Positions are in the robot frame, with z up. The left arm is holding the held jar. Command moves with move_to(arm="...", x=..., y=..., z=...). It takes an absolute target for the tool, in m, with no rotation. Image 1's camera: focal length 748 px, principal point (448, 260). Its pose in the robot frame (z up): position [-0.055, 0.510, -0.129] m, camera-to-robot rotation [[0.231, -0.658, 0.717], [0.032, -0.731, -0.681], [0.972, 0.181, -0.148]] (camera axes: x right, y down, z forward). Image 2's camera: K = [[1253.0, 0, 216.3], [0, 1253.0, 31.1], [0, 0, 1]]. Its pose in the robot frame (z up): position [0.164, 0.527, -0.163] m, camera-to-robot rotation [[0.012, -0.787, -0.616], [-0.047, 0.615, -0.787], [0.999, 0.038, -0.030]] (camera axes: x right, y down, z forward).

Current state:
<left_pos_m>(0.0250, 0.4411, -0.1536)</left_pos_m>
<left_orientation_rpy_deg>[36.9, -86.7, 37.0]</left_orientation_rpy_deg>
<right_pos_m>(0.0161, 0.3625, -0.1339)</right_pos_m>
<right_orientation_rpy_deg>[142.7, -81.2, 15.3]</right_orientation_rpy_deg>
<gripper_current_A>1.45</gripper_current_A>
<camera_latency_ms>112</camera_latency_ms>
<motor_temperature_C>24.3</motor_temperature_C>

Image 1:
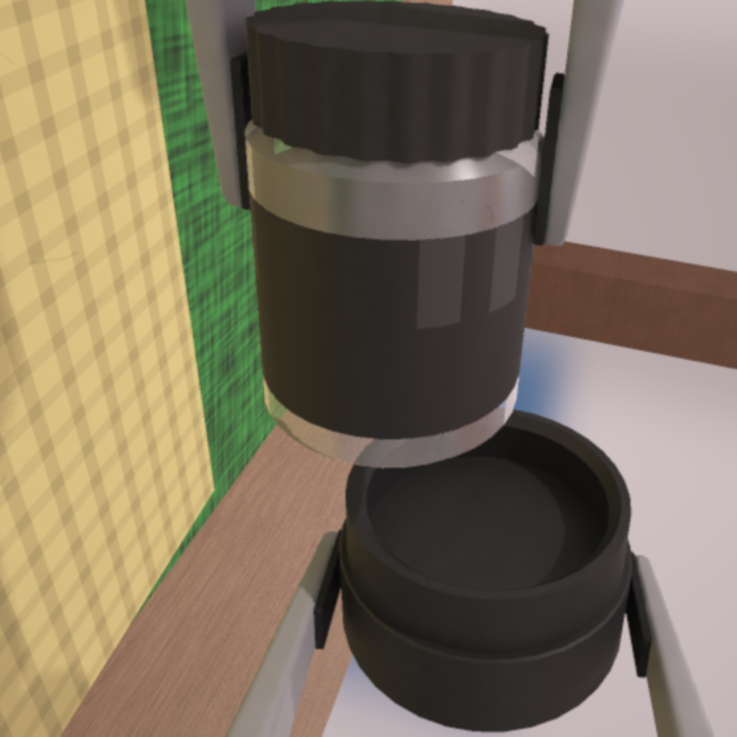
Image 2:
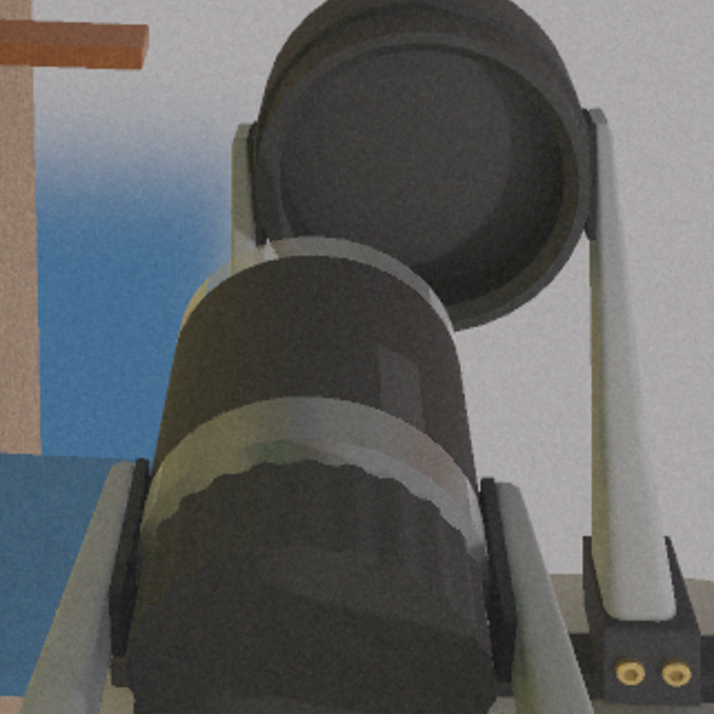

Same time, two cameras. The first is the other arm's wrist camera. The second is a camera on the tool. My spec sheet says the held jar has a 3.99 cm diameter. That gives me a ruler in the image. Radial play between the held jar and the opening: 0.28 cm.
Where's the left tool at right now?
(0.0250, 0.4411, -0.1536)
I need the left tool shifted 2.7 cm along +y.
move_to(arm="left", x=0.0250, y=0.4681, z=-0.1536)
